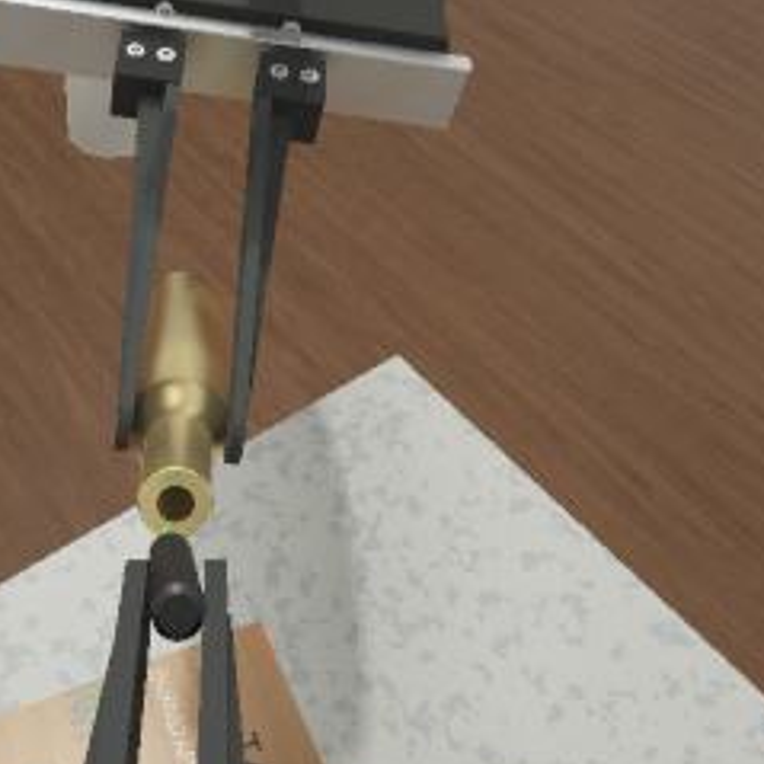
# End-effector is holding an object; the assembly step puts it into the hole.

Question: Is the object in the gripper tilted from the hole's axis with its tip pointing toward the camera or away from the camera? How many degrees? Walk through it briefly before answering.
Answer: If it were straight, the object would be seen about 27° from end-on
It's seen about 9° from end-on
Its back end leans 27 - 9 = 18° toward the camera, so its tip points away from the camera
Answer: 18 degrees away
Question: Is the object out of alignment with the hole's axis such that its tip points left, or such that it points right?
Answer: Left
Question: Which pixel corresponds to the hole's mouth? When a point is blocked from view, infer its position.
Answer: (175, 504)
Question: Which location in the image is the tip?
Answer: (166, 529)
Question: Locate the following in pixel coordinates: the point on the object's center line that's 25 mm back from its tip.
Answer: (170, 555)
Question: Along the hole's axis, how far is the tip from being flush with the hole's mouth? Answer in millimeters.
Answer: 7.6 mm
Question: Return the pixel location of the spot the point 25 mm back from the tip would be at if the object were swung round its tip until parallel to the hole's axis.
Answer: (162, 606)
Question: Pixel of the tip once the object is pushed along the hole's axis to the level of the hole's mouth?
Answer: (167, 509)
